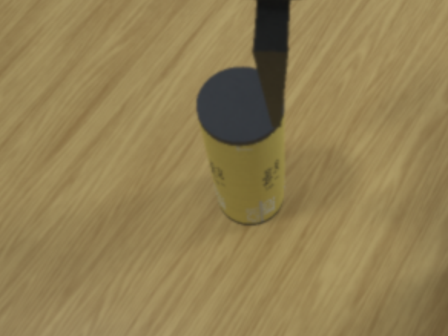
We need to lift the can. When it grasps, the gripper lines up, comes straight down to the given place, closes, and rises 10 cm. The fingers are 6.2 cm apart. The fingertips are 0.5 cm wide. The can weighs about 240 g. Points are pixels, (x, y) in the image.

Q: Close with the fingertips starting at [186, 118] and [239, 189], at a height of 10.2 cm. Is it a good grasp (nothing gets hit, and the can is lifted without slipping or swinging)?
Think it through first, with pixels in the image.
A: Way in: clear.
The fingers overlap it by 3.2 cm from their tips.
They meet a corner or a slope.
That's too steep for friction to hold.
Answer: No.
